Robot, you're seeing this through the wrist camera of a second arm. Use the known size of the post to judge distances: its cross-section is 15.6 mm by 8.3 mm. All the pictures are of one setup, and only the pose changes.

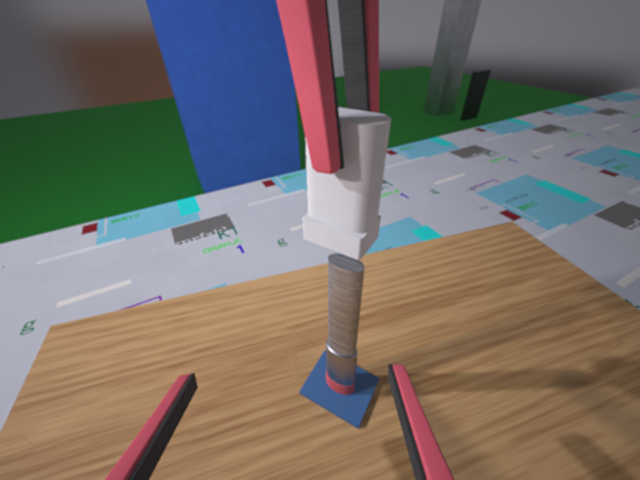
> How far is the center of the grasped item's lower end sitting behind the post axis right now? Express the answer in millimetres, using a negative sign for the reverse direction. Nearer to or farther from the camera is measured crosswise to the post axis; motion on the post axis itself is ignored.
-1.7
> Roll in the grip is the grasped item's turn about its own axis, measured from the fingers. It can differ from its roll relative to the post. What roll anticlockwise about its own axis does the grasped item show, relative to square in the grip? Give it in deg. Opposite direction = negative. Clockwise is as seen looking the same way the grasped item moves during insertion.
+6.6
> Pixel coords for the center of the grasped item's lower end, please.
(340, 238)

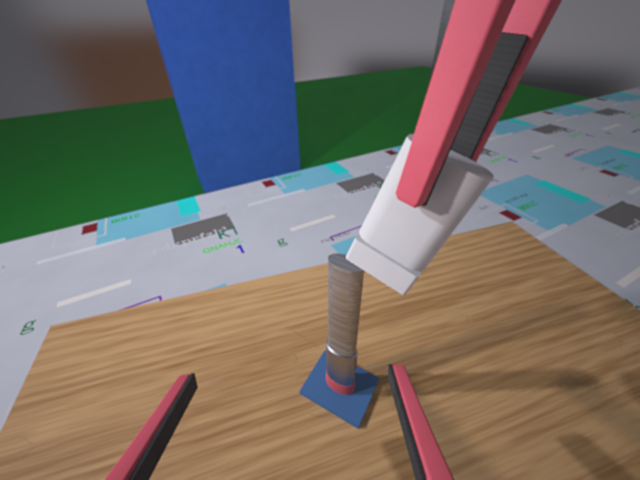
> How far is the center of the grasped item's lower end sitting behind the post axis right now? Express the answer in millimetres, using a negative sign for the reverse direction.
-8.0
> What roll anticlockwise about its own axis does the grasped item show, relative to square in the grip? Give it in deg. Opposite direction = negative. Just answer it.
+18.6
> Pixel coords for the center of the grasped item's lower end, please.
(381, 265)

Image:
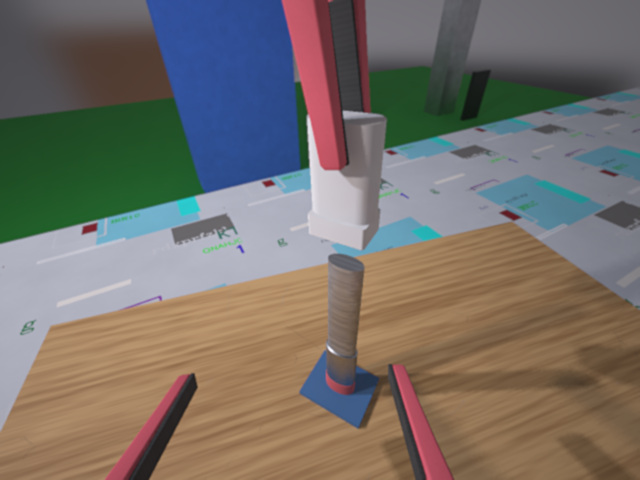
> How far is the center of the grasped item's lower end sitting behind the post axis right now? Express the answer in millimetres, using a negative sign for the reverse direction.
+5.9
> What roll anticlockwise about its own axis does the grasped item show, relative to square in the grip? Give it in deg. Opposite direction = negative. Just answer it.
0.0
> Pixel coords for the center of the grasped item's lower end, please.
(344, 231)
